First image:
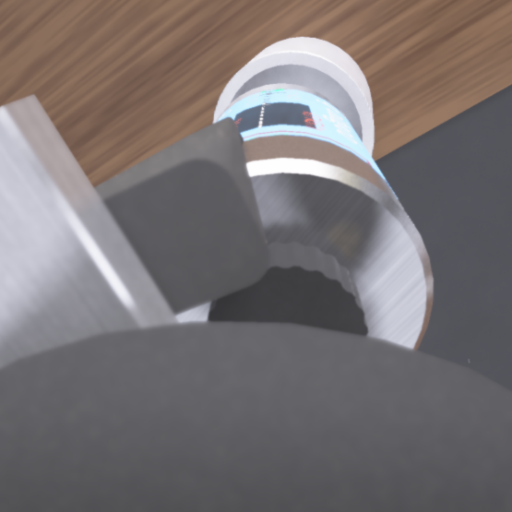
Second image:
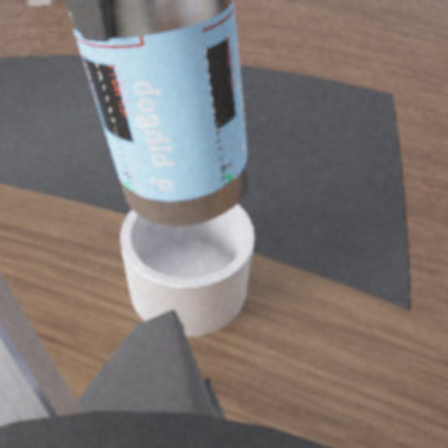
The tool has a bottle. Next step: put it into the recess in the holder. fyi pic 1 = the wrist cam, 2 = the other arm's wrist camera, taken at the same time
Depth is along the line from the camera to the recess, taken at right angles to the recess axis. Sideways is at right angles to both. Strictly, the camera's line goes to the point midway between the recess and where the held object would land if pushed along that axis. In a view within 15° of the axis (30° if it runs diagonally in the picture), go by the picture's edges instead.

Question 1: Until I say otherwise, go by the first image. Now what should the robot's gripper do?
Swing the bottle's rear end 6° to the left and 6° away from the viewer, pivoting on its leading end. Then slide it straight in.
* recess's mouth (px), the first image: [291, 140]
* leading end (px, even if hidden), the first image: [282, 165]
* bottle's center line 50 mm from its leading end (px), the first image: [283, 201]
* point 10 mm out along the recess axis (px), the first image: [289, 145]
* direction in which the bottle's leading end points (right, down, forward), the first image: [-0.01, -0.48, 0.88]
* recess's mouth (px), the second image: [187, 232]
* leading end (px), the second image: [187, 186]
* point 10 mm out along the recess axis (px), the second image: [186, 221]
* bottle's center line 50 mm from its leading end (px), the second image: [172, 107]
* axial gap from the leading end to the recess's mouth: 38 mm
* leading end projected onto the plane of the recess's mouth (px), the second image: [188, 232]
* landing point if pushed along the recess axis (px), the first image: [291, 141]
